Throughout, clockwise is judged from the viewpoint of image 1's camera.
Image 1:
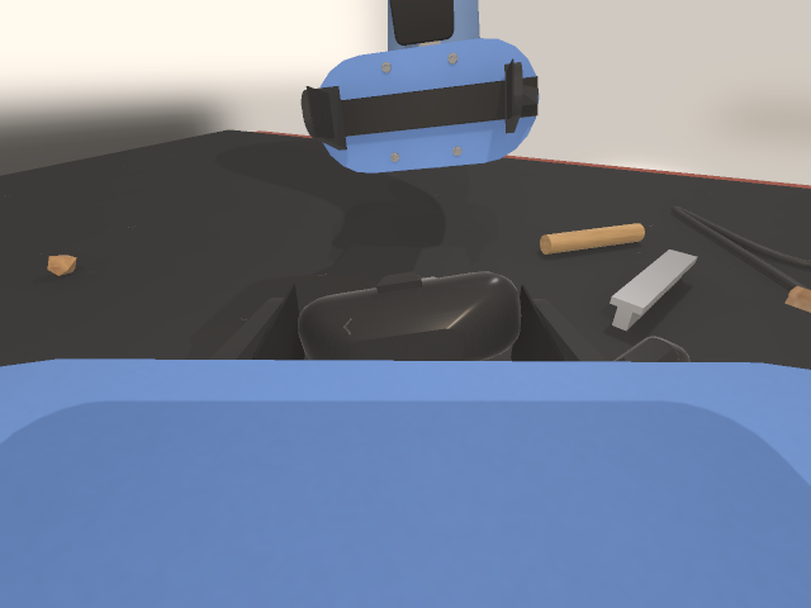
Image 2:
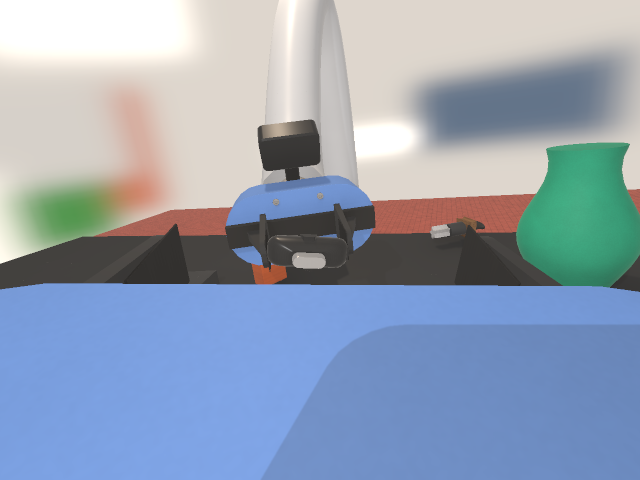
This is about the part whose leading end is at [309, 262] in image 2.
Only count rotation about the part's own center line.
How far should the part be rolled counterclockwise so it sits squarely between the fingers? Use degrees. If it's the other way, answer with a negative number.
-10.9
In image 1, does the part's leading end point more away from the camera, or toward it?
Away
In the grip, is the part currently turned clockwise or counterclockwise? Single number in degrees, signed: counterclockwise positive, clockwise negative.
10.9
